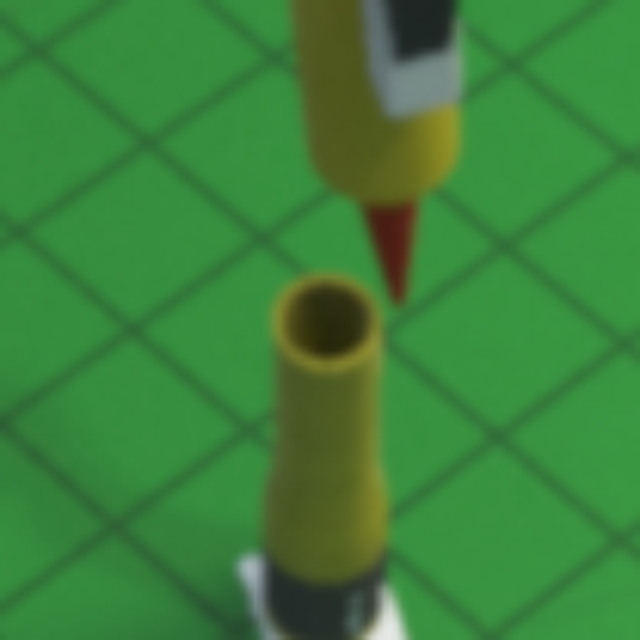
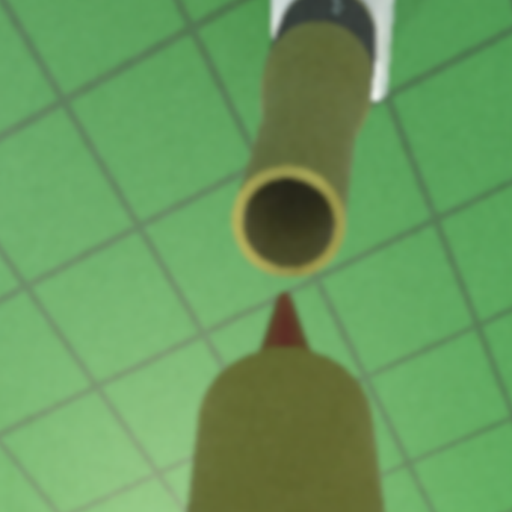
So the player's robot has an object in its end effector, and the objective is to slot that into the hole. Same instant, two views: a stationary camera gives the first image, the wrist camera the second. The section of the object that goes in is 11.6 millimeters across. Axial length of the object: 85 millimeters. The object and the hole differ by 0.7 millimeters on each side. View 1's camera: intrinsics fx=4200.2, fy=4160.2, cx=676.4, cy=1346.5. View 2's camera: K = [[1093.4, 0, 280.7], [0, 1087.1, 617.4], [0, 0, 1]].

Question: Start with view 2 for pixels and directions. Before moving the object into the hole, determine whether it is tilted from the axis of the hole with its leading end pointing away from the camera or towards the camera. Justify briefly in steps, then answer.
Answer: If it were straight, the object would be seen about 27° from end-on
It's seen about 23° from end-on
Its rear end leans 27 - 23 = 4° towards the camera, so its leading end points away from the camera
Answer: away

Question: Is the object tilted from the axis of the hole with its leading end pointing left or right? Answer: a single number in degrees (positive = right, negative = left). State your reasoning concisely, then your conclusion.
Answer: Leading end at [284, 299]
50 mm back along its center line: [285, 487]
If it were straight, that would be at [244, 507]
The difference has a component of 36.2 px right
At about 9.2 px/mm, that's 36.2 / 9.2 = 3.9 mm
Its rear end leans asin(3.9 / 50) = 4° that way, so its leading end points left
Answer: -4

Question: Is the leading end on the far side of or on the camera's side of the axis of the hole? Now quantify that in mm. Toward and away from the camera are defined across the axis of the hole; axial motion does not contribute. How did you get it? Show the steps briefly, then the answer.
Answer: View 2: leading end at [284, 299], hole at [288, 223]
View 1: leading end at [398, 301], hole at [327, 321]
Let g be the gap along the axis, d the offset away from view 2's camera, and s the offset to the right in view 2
s ≈ 1.5 mm
In view 2 it looks 10.0 mm out along the axis: 0.39 g + 0.92 d - 0.01 s = 10.0
In view 1 it looks 3.1 mm out along the axis: 0.51 g + 0.1 d + 0.86 s = 3.1
Solving: g = 1.5 mm, d = 10.2 mm
Answer: far side, 10.2 mm

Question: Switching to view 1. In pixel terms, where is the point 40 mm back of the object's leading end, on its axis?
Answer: [381, 128]

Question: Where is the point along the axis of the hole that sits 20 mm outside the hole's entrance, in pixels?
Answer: [328, 246]

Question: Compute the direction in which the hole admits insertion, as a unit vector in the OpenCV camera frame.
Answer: [-0.09, 0.29, 0.95]

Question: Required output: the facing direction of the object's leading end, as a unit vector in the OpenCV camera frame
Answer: [-0.01, 0.35, 0.94]

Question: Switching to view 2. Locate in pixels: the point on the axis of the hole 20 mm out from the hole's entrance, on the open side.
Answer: [274, 289]

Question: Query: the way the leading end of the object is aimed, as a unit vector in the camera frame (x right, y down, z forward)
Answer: [0.00, -0.64, 0.77]

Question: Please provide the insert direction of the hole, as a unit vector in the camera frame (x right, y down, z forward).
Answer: [0.09, -0.67, 0.73]

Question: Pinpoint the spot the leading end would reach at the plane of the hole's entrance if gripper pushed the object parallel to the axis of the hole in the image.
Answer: [285, 294]

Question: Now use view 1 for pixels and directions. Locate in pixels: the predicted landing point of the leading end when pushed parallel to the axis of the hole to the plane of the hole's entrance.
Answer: [398, 307]

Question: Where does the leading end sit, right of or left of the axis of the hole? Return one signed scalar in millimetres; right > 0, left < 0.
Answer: +10.0

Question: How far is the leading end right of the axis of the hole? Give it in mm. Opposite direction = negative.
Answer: +10.0
